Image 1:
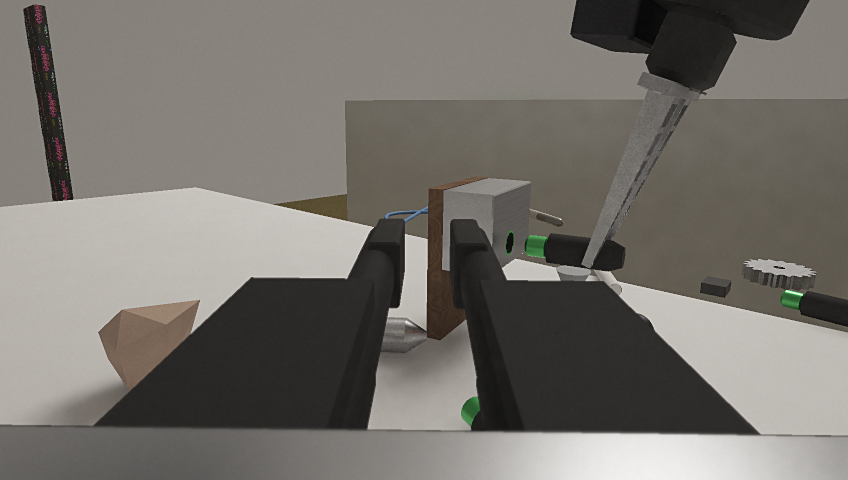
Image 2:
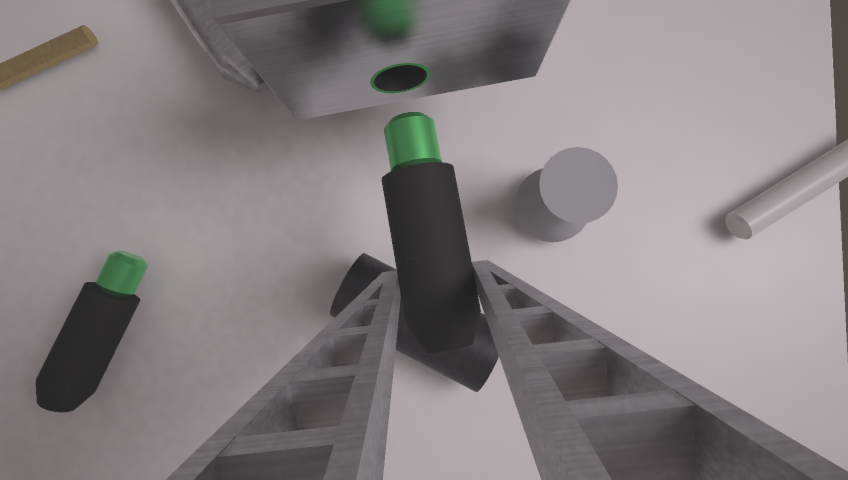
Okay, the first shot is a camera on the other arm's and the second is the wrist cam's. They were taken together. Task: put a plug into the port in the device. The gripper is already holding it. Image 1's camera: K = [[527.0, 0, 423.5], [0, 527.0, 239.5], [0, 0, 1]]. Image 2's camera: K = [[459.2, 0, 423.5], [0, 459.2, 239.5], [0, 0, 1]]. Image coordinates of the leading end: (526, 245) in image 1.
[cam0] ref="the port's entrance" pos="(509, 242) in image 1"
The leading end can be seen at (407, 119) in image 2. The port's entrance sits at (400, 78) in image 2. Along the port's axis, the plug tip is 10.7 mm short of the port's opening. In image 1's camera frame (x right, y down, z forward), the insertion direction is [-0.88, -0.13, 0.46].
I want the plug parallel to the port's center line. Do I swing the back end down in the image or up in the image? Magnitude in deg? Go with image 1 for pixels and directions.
0 degrees
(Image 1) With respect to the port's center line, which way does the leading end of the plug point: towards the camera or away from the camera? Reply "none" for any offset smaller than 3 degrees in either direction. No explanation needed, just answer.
none
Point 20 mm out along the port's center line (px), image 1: (541, 247)
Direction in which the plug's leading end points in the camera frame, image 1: [-0.88, -0.12, 0.46]
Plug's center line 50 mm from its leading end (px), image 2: (444, 322)
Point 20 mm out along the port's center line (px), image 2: (414, 155)
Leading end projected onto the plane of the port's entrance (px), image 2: (400, 78)
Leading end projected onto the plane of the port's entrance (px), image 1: (509, 242)
